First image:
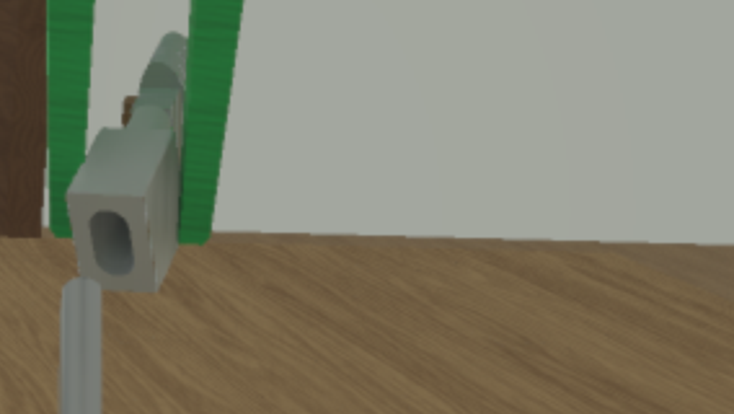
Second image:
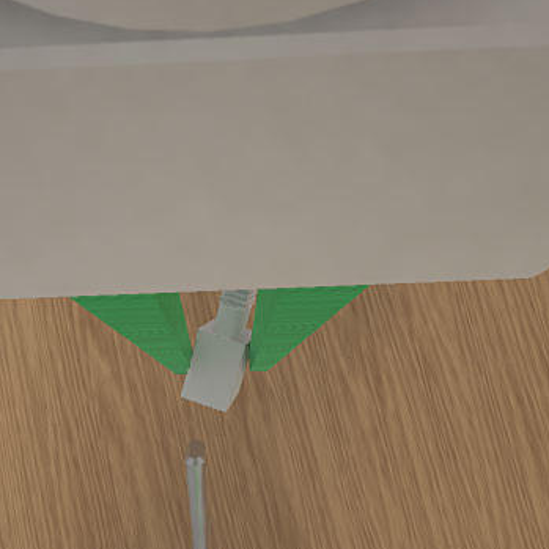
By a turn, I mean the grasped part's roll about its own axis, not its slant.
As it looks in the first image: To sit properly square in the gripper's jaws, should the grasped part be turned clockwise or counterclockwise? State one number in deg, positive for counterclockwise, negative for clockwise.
-13

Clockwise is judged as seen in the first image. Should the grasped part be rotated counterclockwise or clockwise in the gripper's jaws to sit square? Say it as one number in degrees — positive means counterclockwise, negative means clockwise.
-13

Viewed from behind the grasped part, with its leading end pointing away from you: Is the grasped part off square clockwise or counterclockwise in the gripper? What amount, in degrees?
clockwise, 13°

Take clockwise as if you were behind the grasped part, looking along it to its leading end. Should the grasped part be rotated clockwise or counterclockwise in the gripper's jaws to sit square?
counterclockwise
